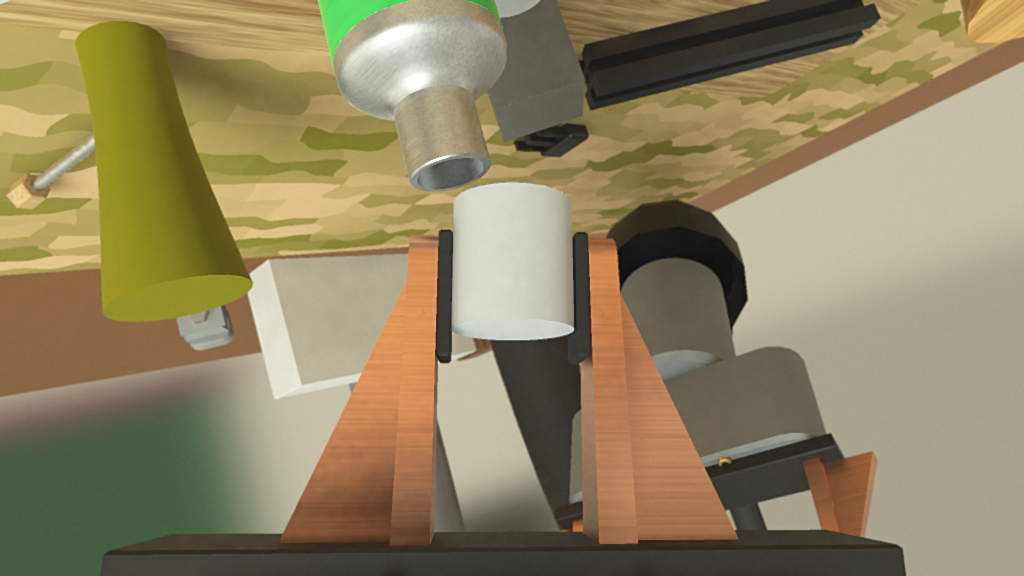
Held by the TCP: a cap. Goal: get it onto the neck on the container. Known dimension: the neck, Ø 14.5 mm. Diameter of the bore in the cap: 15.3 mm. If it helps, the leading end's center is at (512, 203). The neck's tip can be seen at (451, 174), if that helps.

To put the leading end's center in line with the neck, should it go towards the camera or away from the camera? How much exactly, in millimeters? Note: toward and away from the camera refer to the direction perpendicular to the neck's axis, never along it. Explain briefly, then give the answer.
Leading end at (512, 203), neck at (451, 174)
Gap along the axis ≈ 8.9 mm
Pushed straight on, it lands at (499, 155)
Its miss has a component of 6.1 px towards the camera
Scale that way ≈ 2.34 px/mm
Offset = 6.1 / 2.34 = 2.6 mm
=> 2.6 mm away

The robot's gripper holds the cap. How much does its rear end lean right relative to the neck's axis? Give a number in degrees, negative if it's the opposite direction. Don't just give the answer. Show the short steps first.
Leading end at (512, 203)
20 mm back along its center line: (512, 321)
If it were straight, that would be at (544, 317)
The difference has a component of 31.5 px left
At about 6.24 px/mm, that's 31.5 / 6.24 = 5.0 mm
Its rear end leans asin(5.0 / 20) = 14° that way, so its leading end points right
=> -14

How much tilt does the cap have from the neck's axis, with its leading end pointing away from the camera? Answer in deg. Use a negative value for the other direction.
1
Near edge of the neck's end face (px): (444, 157)
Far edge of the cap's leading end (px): (515, 222)
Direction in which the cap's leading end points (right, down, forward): [0.00, -0.97, 0.23]
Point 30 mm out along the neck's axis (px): (493, 340)
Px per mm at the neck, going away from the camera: 2.3
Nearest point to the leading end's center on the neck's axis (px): (463, 221)
